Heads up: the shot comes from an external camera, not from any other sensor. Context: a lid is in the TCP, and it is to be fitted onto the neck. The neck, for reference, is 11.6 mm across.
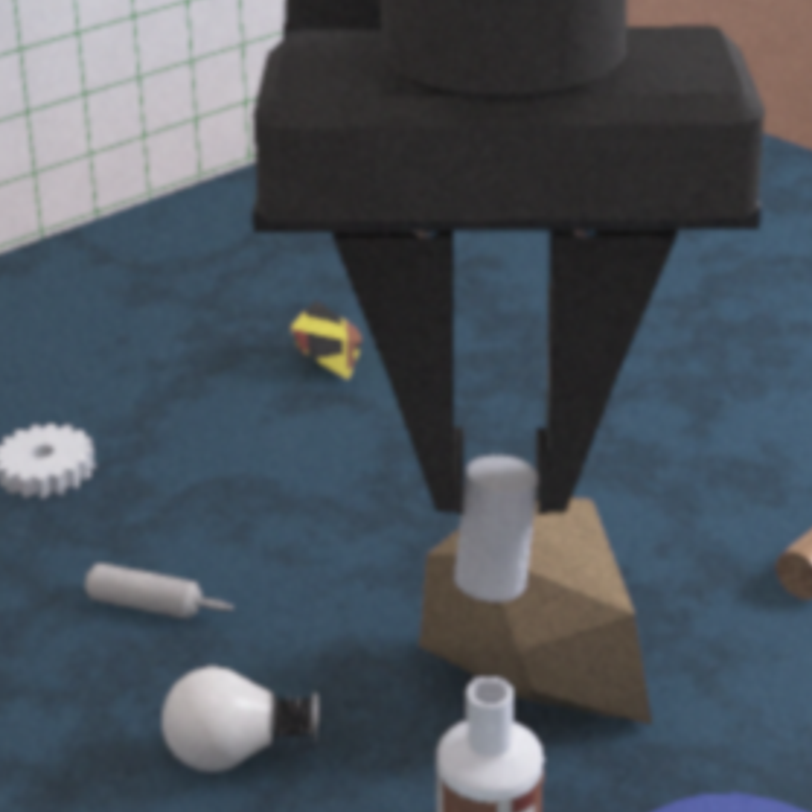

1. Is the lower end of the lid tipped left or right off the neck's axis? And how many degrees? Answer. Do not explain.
left, 5.7 degrees
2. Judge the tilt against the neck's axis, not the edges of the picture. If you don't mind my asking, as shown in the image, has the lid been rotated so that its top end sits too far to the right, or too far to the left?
Its top end sits 5.7° too far to the right.
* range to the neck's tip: 49.3 cm
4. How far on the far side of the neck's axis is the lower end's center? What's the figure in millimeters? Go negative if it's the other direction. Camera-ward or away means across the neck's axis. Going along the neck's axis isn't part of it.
0.4
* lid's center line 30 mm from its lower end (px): (502, 477)
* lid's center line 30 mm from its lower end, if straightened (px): (490, 481)
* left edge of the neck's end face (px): (467, 691)
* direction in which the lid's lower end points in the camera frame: [-0.06, 0.93, 0.37]
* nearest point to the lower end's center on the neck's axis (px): (490, 582)
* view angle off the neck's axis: 49.3 degrees
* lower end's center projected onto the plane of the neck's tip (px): (489, 690)
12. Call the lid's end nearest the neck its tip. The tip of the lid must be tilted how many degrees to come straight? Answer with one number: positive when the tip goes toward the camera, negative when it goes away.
-4.3°
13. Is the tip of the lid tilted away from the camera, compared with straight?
No
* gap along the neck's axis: 35.0 mm
